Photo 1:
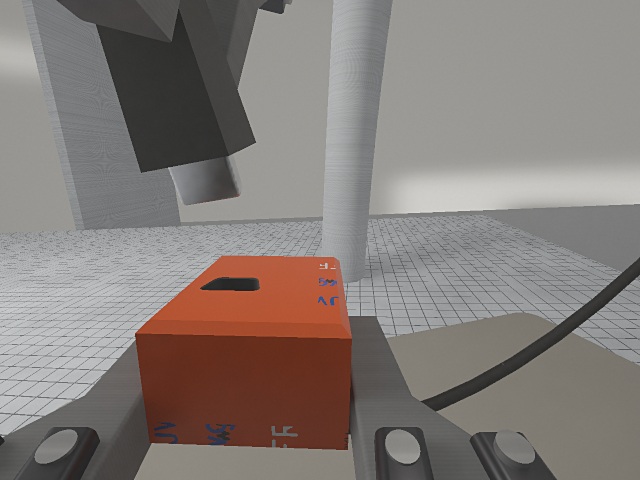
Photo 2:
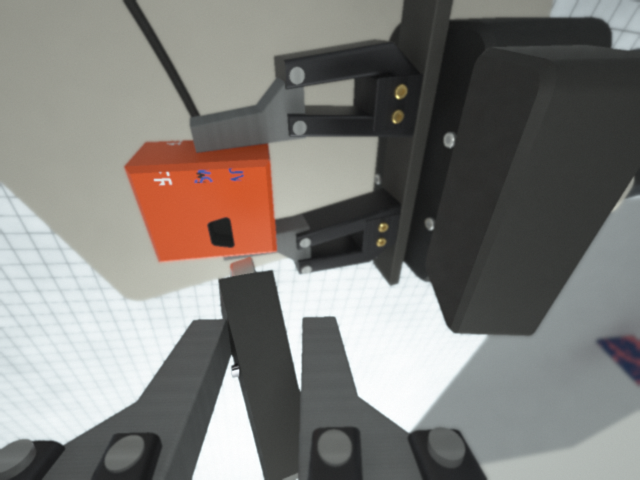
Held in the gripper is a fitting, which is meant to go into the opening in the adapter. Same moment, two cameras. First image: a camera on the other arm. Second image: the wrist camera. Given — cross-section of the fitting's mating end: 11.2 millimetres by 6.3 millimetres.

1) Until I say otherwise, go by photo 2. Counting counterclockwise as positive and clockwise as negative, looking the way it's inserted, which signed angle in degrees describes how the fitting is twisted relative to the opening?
-6°

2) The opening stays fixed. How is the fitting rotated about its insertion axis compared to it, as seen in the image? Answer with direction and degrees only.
clockwise 6 degrees

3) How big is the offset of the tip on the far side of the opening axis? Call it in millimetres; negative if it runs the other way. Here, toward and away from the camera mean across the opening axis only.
-1.7

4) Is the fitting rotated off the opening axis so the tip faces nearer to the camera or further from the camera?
nearer

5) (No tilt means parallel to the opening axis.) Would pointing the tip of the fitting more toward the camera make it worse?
Yes

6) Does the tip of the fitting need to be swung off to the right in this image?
Yes.

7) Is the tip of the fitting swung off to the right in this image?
No.
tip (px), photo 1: (217, 196)
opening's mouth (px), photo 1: (233, 283)
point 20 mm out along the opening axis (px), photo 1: (228, 192)
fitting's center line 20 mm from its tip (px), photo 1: (177, 76)
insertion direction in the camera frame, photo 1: [-0.01, 0.98, 0.21]
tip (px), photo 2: (241, 270)
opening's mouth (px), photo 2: (221, 233)
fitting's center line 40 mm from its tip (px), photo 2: (277, 423)
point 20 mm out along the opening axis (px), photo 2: (215, 273)
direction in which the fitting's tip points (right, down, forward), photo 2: [-0.34, -0.69, 0.64]
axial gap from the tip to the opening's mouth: 19.8 mm
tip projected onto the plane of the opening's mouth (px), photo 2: (242, 231)
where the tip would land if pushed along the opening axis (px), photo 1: (223, 297)

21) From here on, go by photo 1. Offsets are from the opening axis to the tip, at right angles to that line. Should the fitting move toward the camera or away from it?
away

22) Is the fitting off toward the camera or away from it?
toward

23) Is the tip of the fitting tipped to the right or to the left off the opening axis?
right

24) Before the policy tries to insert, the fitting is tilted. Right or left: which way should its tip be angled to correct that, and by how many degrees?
Left, 14 degrees
